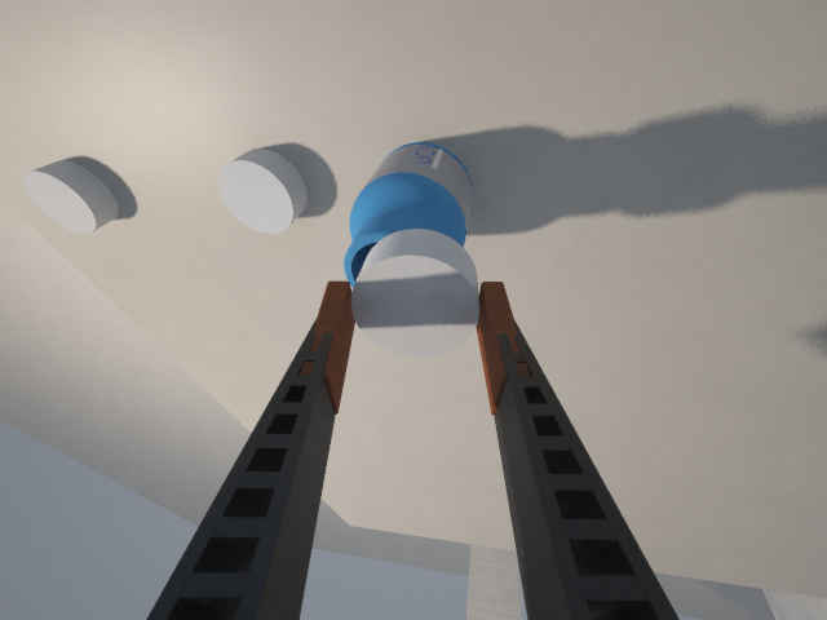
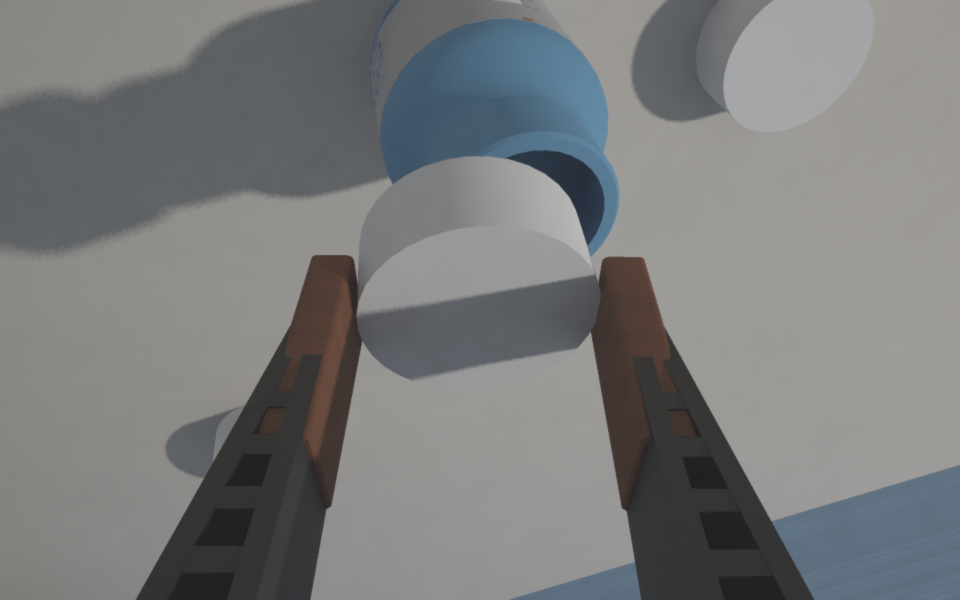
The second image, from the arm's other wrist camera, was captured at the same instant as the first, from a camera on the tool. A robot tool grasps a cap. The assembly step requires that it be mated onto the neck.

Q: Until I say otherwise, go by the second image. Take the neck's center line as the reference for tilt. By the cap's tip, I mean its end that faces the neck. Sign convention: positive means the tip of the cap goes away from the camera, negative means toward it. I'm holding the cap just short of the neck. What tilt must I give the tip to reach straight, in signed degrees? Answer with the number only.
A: 3
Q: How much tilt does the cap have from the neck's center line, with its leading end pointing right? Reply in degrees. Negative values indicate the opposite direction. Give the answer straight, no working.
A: 6
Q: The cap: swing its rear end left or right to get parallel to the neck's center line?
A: right
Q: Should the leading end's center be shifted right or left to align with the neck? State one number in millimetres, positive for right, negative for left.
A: 13.8
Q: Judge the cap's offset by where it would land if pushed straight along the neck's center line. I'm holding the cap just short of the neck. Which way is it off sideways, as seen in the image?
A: Left.
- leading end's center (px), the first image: (419, 281)
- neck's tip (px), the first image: (389, 276)
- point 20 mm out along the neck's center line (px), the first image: (376, 307)
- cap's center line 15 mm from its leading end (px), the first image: (415, 304)
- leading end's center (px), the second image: (470, 248)
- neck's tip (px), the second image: (529, 220)
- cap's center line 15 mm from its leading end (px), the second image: (477, 300)
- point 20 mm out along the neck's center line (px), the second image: (554, 279)
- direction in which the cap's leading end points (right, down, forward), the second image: [-0.10, -0.73, 0.67]
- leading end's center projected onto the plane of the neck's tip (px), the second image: (467, 236)
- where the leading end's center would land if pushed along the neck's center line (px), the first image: (421, 275)
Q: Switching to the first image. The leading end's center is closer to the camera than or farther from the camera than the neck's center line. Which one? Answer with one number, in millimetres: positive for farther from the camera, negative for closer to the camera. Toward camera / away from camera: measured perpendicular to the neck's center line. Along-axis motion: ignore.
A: -6.2
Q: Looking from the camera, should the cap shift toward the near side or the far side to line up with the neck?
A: Far side
